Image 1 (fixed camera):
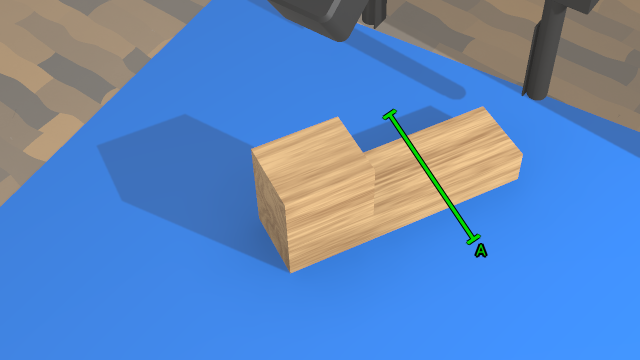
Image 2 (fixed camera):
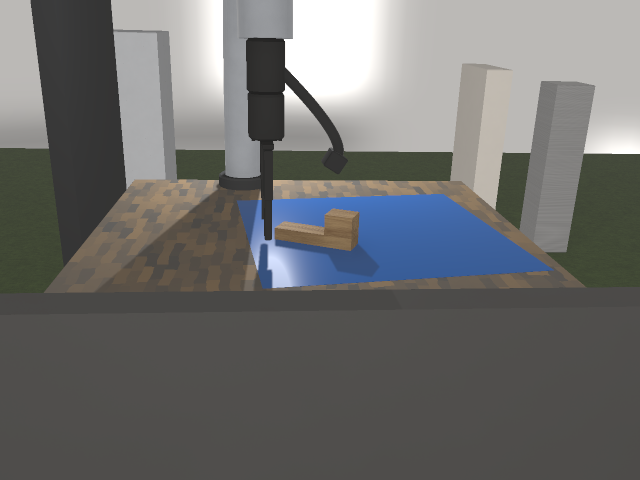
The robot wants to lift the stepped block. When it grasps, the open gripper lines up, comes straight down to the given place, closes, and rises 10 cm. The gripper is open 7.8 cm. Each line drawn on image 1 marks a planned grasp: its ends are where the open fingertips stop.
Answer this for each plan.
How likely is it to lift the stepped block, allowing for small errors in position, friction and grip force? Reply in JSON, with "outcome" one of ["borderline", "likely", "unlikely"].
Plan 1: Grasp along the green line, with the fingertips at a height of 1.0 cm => {"outcome": "likely"}
